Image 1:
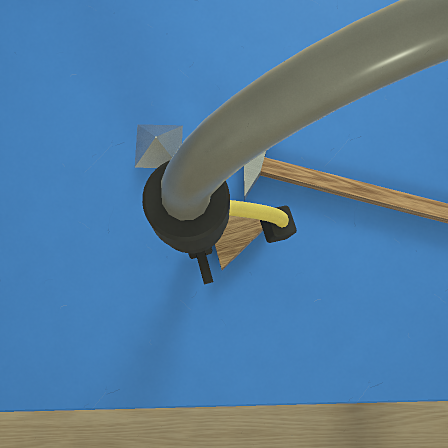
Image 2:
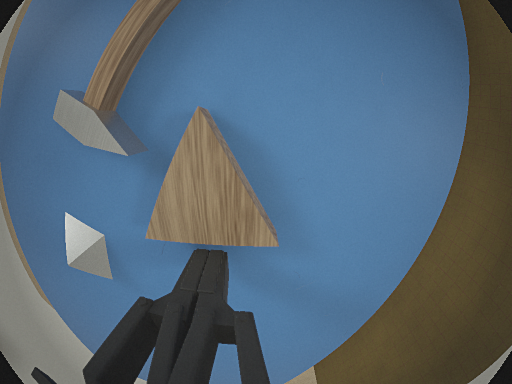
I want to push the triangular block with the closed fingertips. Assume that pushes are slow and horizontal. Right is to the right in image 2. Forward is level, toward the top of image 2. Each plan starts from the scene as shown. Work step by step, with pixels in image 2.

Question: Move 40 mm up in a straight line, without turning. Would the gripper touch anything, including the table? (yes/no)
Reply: Path of the gripper's tip: [211, 263] to [196, 318]
Height above the table: 11 mm to 51 mm
Nothing is in the way.
Answer: no

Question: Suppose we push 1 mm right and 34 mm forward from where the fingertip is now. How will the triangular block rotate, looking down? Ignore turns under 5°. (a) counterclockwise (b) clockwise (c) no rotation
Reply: Center of mass: [206, 198]
Path: [211, 263] to [205, 212]
The line of the push goes through the center of mass.
That leaves almost no lever to turn it.
Answer: c

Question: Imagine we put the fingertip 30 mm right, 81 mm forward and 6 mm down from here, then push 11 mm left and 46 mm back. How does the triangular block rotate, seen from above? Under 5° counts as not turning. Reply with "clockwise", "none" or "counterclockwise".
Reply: Center of mass: [206, 198]
Path: [263, 116] to [242, 205]
Looking along the push, its line passes 19 mm left of the center of mass.
Pushing on the left turns it clockwise.
Answer: clockwise

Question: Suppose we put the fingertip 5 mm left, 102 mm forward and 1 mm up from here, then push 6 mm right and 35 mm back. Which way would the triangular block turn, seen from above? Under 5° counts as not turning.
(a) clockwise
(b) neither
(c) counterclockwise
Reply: Center of mass: [206, 198]
Path: [186, 76] to [199, 149]
Looking along the push, its line passes 4 mm left of the center of mass.
The fingertip meets that side 50° from head-on, so it slides along it, and the force ends up left of the center of mass.
That turns it clockwise.
Answer: a

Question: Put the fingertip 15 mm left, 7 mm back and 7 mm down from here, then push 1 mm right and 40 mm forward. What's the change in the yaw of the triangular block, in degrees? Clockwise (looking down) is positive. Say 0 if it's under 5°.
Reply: Center of mass: [206, 198]
Path: [192, 262] to [183, 208]
Looking along the push, its line passes 15 mm left of the center of mass.
Pushing on the left turns it clockwise.
Answer: 22

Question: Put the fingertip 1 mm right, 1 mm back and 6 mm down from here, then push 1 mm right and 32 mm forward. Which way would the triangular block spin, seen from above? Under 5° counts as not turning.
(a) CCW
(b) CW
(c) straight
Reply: Center of mass: [206, 198]
Path: [214, 258] to [210, 213]
Looking along the push, its line passes 1 mm right of the center of mass.
That leaves almost no lever to turn it.
Answer: c
